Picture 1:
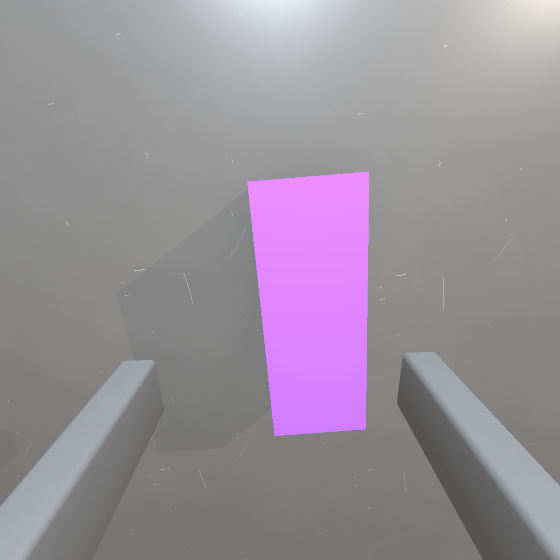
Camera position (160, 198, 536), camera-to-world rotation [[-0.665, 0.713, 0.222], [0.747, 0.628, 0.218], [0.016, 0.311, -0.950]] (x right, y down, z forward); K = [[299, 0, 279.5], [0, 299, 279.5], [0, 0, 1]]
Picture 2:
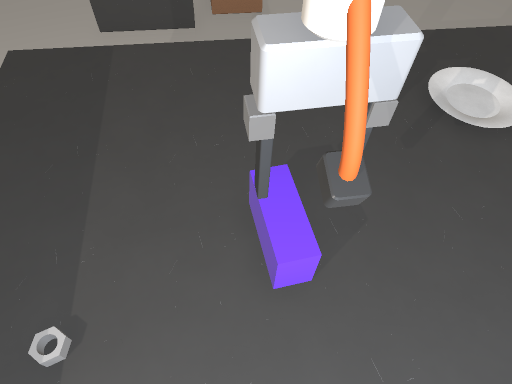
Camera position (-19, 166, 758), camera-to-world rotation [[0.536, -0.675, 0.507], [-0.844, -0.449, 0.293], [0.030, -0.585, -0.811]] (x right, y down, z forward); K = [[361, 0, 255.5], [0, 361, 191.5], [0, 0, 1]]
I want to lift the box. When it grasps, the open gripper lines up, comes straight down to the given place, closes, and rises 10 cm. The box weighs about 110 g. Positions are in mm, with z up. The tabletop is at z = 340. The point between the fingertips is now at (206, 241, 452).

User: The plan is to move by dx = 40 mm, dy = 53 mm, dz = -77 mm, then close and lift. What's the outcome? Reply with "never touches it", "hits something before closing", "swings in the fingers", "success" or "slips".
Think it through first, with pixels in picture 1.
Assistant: Open fingertips: (237, 392) and (358, 389)
Their height above the table: 35 mm
Way in: clear.
The fingers overlap it by 35 mm from their tips.
Width at the pads: 48 mm
Once gripped, the pads press on it head-on.
Weight: about 110 g
Center of mass: (307, 295), 63 mm horizontally from the middle of where it's gripped
The pads can hold that.
Answer: success

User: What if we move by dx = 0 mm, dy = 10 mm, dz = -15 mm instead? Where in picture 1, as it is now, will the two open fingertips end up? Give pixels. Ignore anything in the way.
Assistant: (197, 374) and (399, 368)

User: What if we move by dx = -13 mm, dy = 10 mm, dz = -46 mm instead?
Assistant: (230, 315) and (394, 310)
